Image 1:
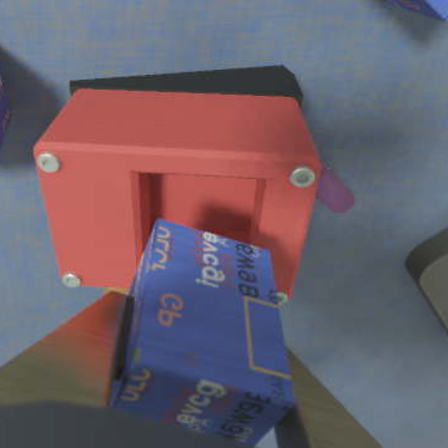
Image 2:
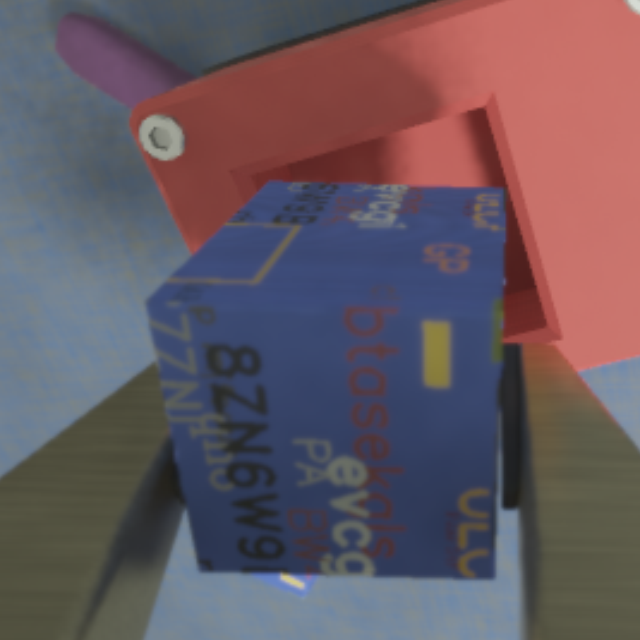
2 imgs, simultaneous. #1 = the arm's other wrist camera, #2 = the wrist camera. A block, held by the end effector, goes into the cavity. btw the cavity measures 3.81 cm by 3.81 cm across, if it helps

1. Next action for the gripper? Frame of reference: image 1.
Roll the block 17° counterclockwise, as seen from its tail end. Then push it straight in.
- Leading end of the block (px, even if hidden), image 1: [194, 271]
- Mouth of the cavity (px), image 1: [198, 228]
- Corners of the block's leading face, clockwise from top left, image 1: [158, 218], [266, 250], [225, 316], [130, 290]
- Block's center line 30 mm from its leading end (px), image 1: [190, 377]
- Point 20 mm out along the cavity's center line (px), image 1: [195, 278]
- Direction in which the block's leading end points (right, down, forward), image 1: [0.09, -0.52, 0.85]
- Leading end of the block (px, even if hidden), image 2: [393, 292]
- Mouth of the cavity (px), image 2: [404, 258]
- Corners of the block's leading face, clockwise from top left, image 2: [273, 183], [503, 190], [498, 388], [295, 382]
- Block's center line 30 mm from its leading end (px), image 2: [353, 404]
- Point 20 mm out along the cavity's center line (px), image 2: [388, 309]
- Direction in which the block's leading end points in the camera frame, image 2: [0.01, -0.45, 0.89]
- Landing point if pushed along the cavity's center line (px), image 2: [405, 252]
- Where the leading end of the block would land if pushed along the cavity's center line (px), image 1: [197, 230]
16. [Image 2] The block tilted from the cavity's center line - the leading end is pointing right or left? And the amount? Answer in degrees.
Right, 1°
